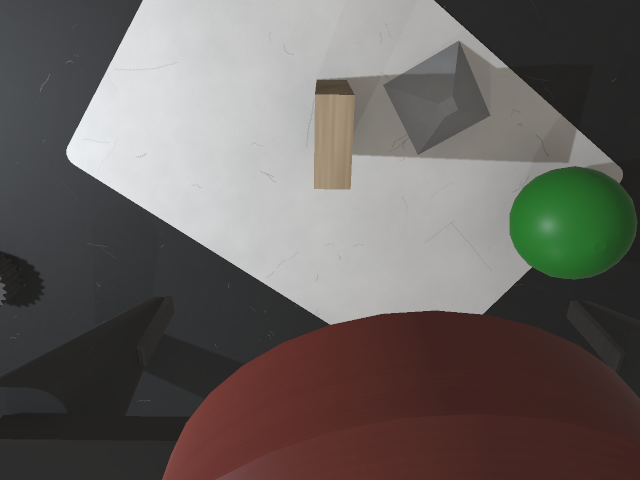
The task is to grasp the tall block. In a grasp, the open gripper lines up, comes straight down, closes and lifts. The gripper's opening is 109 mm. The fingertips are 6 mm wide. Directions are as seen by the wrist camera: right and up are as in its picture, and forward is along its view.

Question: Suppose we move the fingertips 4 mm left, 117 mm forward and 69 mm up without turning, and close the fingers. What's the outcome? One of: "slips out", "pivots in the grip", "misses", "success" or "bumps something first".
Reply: success
